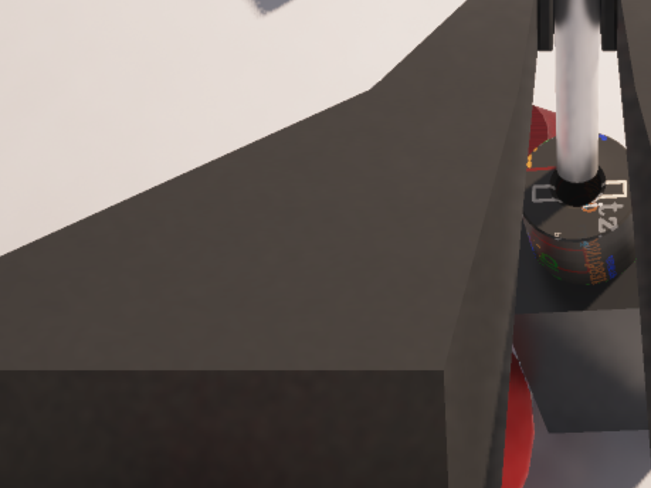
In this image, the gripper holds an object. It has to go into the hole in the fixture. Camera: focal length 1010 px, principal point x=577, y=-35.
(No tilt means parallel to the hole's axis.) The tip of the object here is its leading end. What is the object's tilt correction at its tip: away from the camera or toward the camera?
The tip needs 13° away from the camera.
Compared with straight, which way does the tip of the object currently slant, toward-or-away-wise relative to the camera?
Toward the camera
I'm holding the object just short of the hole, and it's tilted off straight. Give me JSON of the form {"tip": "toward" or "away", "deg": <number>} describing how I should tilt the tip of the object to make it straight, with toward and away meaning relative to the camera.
{"tip": "away", "deg": 13}
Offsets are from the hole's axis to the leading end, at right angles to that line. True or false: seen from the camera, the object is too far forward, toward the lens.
False
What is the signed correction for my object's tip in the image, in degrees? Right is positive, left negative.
9°
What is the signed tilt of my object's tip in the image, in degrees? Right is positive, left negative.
-9°
